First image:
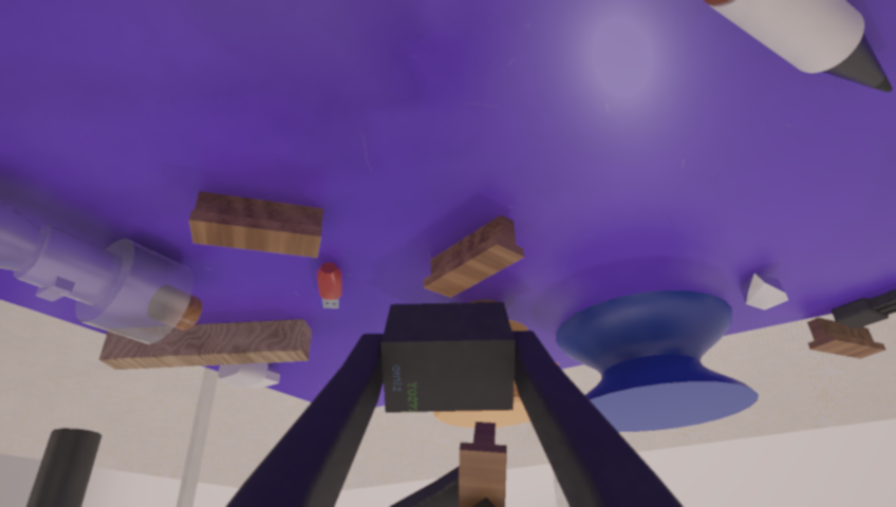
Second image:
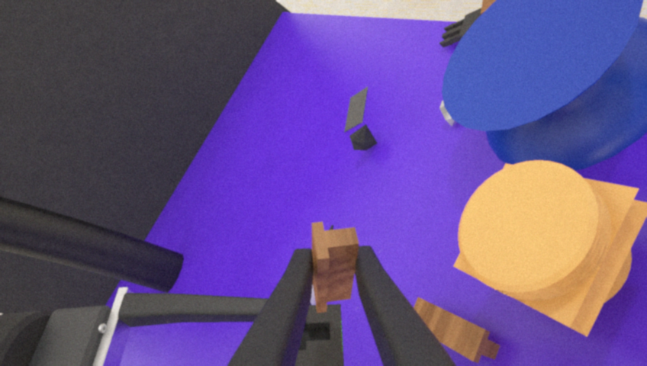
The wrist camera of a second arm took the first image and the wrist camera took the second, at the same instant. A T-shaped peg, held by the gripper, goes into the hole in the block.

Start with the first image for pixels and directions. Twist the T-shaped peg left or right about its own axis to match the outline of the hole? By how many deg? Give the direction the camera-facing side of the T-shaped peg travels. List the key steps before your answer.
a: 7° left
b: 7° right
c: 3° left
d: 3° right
Across its tip, its midline runs from (461, 434) to (507, 437)
Matched to the hole, that would run from (461, 436) to (507, 435)
So it's rolled about 7° left
Answer: b
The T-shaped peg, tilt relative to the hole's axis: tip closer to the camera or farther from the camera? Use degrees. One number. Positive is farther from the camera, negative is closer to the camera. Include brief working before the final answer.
Tip at (484, 436)
20 mm back along its center line: (483, 480)
If it were straight, that would be at (484, 482)
The difference has a component of 2.1 px farther from the camera
At about 1.81 px/mm, that's 2.1 / 1.81 = 1.2 mm
Its back end leans asin(1.2 / 20) = 3° that way, so its tip points closer to the camera
Answer: -3
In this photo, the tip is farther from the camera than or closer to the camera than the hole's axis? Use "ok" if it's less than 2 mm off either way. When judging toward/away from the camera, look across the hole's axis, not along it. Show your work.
The first image: tip at (484, 436), hole at (463, 386)
The second image: tip at (331, 293), hole at (312, 331)
Let g be the gap along the axis, d the offset away from the first image's camera, and s the offset to the right in the first image
s ≈ 6.9 mm
In the first image it looks 17.6 mm out along the axis: 0.87 g - 0.5 d + 0.01 s = 17.6
In the second image it looks 12.2 mm across the axis (right is positive): 0.99 d + 0.1 s = 12.2
Solving: g = 26.8 mm, d = 11.6 mm
Answer: farther
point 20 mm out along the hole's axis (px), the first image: (464, 438)
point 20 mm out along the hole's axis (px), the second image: (309, 315)
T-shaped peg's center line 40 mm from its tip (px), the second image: (335, 249)
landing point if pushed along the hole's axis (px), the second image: (333, 316)
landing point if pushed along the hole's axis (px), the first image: (484, 369)
